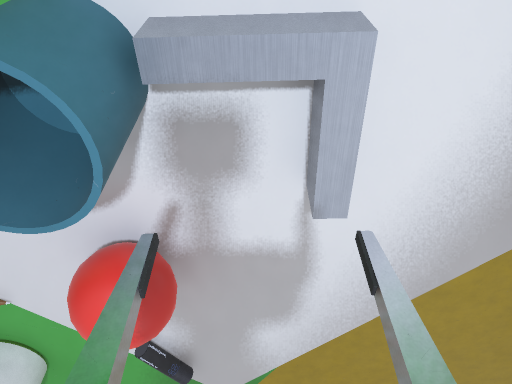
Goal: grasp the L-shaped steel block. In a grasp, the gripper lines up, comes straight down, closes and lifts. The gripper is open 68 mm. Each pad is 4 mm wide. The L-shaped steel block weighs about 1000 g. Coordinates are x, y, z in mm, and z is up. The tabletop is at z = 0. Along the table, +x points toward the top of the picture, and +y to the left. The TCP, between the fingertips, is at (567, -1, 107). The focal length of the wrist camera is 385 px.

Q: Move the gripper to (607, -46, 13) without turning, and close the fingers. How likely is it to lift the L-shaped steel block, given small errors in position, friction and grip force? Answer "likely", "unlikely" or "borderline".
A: unlikely

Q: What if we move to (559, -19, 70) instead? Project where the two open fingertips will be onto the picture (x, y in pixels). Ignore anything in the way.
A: (219, 189) and (375, 187)

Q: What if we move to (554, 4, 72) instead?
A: (167, 201) and (322, 199)
